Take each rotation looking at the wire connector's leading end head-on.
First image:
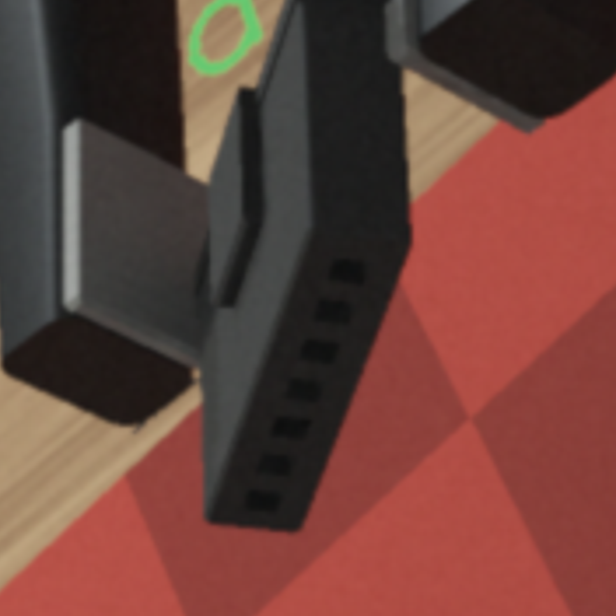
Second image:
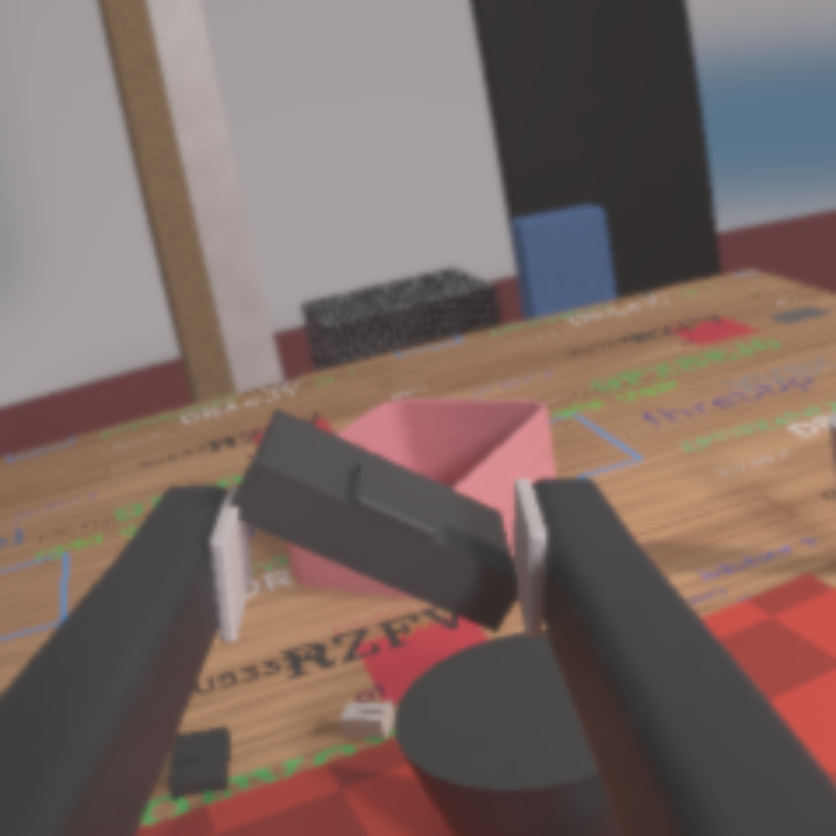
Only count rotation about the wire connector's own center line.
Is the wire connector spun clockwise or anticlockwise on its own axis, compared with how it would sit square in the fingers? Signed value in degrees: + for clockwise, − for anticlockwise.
-28

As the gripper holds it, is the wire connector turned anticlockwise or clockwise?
anticlockwise
